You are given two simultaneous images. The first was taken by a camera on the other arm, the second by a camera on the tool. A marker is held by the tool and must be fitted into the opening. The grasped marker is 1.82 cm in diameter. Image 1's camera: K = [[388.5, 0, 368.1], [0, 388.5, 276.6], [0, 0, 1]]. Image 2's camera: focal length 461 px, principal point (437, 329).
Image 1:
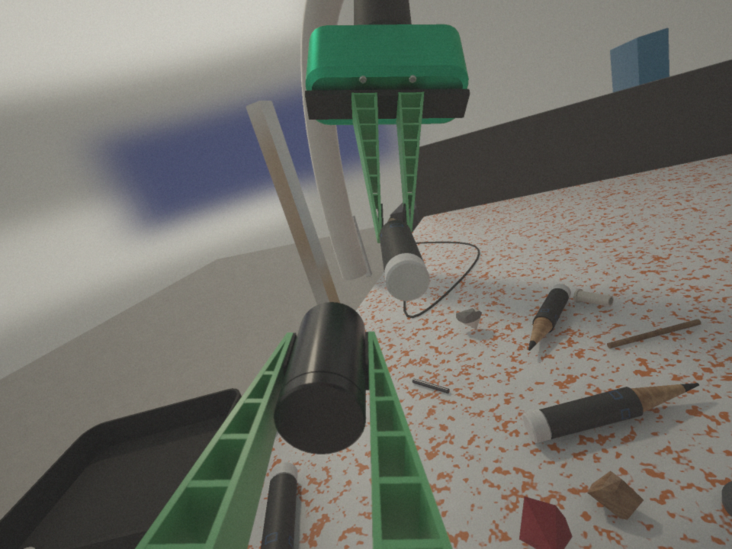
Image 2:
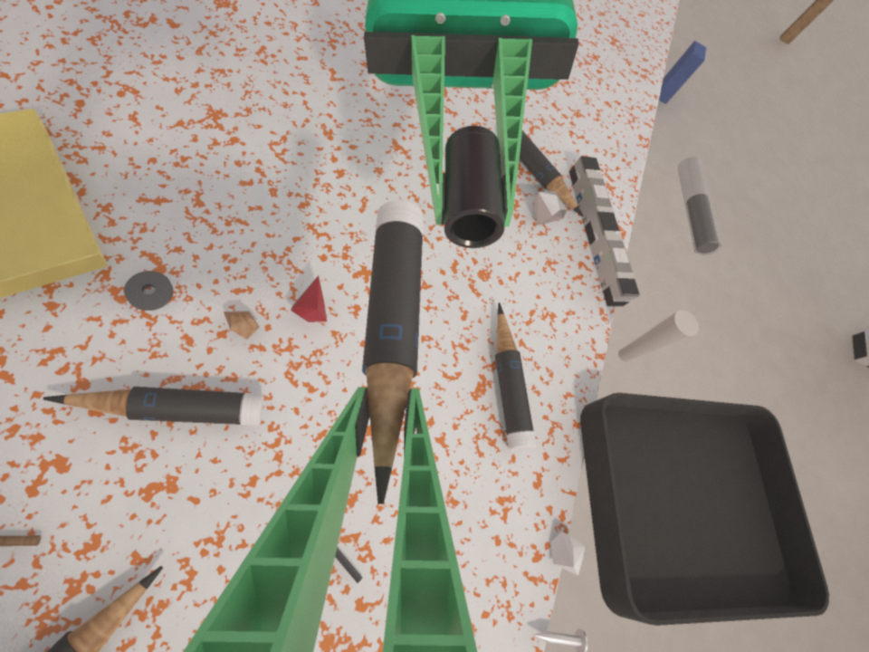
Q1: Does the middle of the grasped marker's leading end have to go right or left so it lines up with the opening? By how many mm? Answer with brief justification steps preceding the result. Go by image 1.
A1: Leading end at (407, 282), opening at (332, 330)
Gap along the axis ≈ 7.6 mm
Pushed straight in, it lands at (410, 289)
Its miss has a component of 78.6 px right
Scale that way ≈ 2.52 px/mm
Offset = 78.6 / 2.52 = 31.2 mm
Final answer: left, 31.2 mm
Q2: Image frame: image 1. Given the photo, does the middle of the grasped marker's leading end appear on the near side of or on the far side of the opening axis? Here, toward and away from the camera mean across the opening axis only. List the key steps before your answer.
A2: Image 1: leading end at (407, 282), opening at (332, 330)
Image 2: leading end at (400, 214), opening at (474, 230)
Let g be the gap along the axis, d the offset away from image 1's camera, and s the offset to the right in image 1
s ≈ 31.2 mm
In image 1 it looks 23.3 mm out along the axis: 0.51 g - 0.84 d + 0.16 s = 23.3
In image 2 it looks -7.2 mm out along the axis: 0.78 g + 0.62 d - 0.08 s = -7.2
Solving: g = 7.6 mm, d = -17.2 mm
Final answer: near side
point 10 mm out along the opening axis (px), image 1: (334, 318)
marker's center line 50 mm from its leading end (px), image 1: (397, 244)
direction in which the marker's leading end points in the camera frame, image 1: [0.01, 0.38, -0.92]
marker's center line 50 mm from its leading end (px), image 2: (392, 328)
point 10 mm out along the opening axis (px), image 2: (474, 249)
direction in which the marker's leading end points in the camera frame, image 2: [0.02, -0.89, 0.45]
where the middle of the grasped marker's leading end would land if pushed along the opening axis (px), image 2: (401, 200)
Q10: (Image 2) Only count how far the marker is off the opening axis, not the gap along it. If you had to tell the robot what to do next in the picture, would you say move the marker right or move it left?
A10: I'd say move it right.
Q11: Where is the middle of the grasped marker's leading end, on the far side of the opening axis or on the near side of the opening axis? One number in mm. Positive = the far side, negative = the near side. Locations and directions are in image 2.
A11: -18.1
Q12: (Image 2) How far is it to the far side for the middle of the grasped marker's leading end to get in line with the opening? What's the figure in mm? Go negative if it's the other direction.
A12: 18.1
